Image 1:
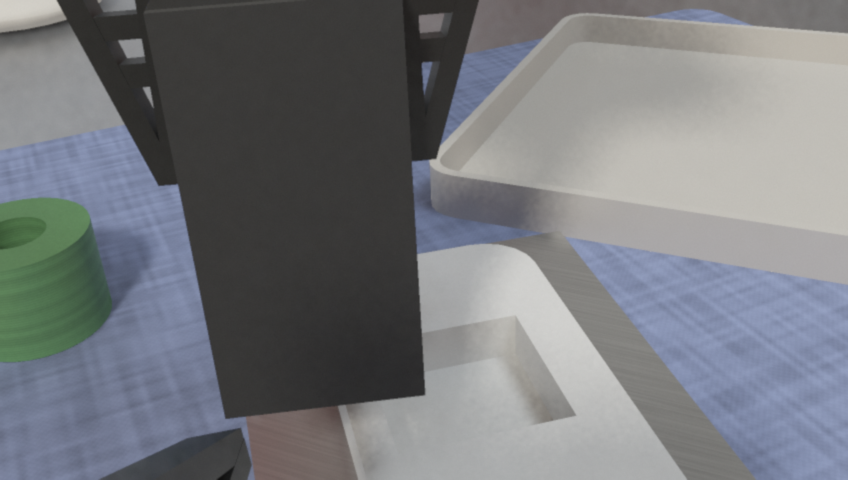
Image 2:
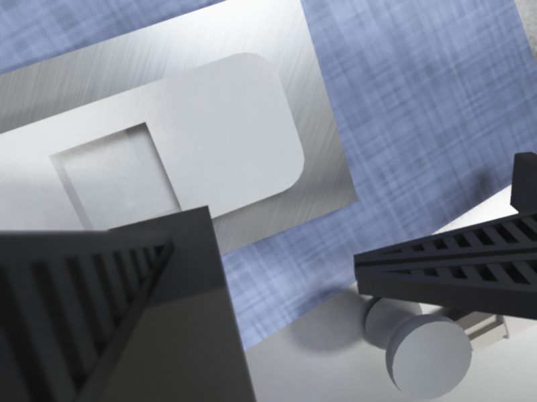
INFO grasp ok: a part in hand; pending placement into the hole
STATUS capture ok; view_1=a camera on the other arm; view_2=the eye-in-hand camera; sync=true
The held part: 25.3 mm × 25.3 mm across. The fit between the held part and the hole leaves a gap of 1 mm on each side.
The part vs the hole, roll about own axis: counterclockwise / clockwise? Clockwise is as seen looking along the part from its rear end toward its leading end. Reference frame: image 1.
clockwise

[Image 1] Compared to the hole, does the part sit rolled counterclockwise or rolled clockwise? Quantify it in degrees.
clockwise, 7 degrees

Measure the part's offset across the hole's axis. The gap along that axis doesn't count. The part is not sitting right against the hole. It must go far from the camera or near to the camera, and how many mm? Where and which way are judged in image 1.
Far from the camera, by 11.3 mm.

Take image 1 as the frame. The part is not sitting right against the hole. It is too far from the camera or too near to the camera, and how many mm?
Too near to the camera, by 11.3 mm.

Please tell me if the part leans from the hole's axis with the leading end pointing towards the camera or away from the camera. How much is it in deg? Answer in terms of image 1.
0 degrees

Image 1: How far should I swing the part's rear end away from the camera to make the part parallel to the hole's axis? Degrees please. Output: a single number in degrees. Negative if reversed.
0
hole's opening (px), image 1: [462, 378]
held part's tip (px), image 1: [323, 348]
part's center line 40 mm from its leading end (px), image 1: [288, 72]
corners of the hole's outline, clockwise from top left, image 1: [361, 344], [515, 315], [576, 415], [398, 454]
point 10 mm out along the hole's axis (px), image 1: [460, 326]
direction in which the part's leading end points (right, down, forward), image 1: [0.05, 0.86, 0.51]
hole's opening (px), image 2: [118, 184]
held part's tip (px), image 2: [171, 262]
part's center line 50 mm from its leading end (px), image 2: [161, 380]
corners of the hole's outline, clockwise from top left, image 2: [48, 155], [145, 121], [182, 210], [91, 245]
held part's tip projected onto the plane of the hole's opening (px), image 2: [173, 243]
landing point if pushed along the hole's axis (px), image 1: [334, 438]
